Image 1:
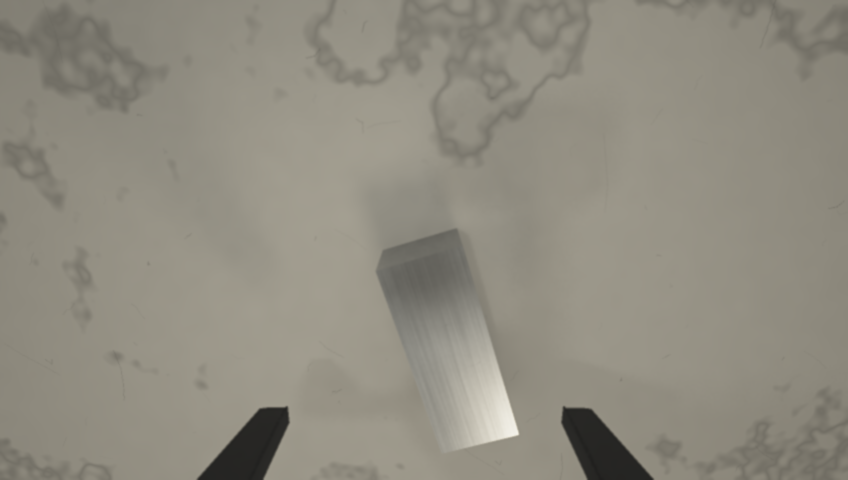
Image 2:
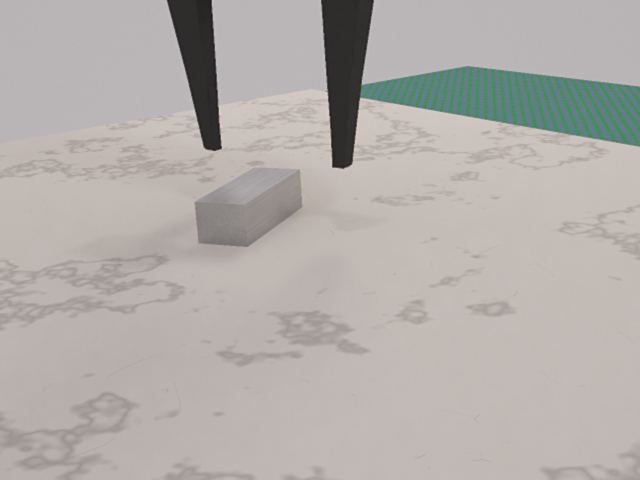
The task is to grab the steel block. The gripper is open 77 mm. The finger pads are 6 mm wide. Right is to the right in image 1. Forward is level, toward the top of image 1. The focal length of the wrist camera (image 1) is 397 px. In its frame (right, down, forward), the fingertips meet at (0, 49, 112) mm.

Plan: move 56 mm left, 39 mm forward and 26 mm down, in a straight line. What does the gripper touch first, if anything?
The steel block
